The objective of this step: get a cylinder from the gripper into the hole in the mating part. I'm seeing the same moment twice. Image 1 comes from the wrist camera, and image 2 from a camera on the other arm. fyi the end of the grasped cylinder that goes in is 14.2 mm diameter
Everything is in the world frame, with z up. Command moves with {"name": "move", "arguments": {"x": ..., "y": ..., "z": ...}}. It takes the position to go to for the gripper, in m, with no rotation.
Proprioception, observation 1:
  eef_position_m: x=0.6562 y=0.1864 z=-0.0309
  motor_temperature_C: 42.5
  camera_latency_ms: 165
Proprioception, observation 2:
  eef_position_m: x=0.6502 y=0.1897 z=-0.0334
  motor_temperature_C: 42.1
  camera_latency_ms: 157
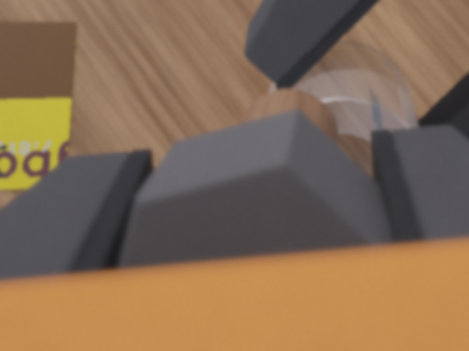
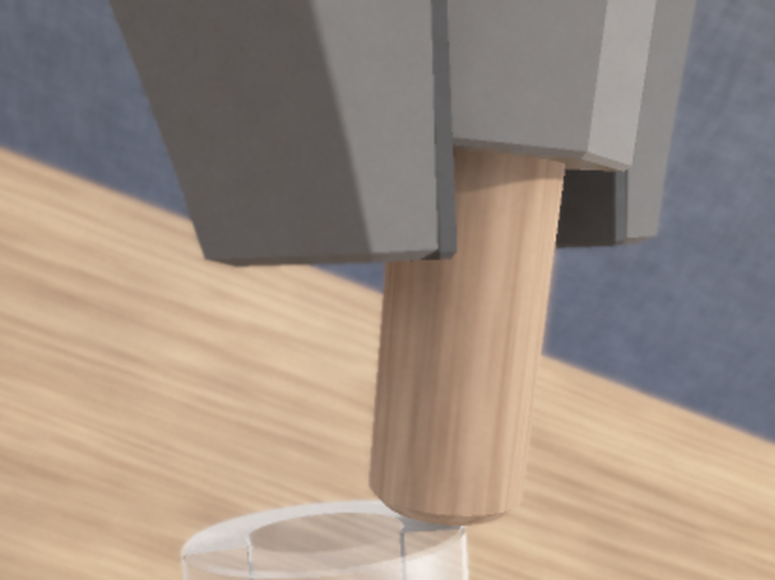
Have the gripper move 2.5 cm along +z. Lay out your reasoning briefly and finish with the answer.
Now at x=0.6502 y=0.1897 z=-0.0334
Move by x=0.0000 y=0.0000 z=0.0250
x: 0.6502 + 0.0000 = 0.6502
y: 0.1897 + 0.0000 = 0.1897
z: -0.0334 + 0.0250 = -0.0084
=> {"name": "move", "arguments": {"x": 0.6502, "y": 0.1897, "z": -0.0084}}
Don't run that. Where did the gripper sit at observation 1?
x=0.6562 y=0.1864 z=-0.0309
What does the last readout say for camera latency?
157 ms
